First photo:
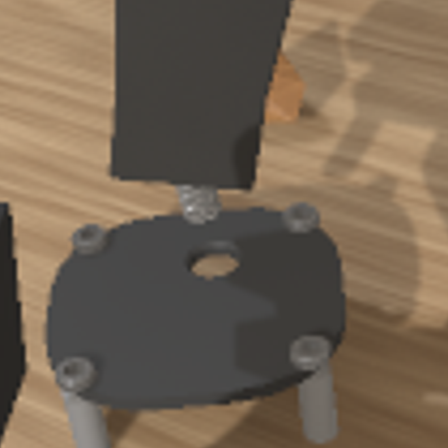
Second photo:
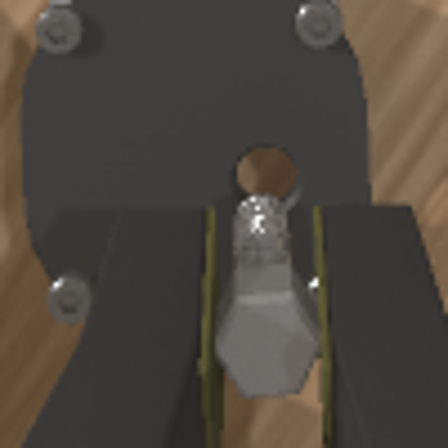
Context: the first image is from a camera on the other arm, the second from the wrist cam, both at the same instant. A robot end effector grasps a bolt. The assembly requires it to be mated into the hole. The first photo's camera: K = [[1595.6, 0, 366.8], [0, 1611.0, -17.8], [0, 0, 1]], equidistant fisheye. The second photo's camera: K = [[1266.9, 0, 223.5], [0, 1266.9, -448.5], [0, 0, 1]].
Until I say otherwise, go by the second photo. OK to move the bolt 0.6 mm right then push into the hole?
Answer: Not yet. Swing the bolt's back end 2° left and 5° away from the camera, pivoting on its tip. Then make that move, and guide it straight in.
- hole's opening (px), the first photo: (213, 258)
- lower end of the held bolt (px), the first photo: (202, 211)
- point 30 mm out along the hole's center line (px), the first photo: (185, 90)
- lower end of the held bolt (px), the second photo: (260, 219)
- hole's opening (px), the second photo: (266, 180)
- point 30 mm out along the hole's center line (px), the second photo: (264, 336)
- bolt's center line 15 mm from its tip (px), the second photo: (264, 285)
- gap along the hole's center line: 9.4 mm
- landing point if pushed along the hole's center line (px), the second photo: (262, 177)
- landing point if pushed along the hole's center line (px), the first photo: (211, 261)

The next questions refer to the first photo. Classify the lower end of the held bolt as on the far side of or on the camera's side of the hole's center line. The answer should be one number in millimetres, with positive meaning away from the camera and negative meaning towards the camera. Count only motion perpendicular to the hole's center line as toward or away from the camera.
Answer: -0.5
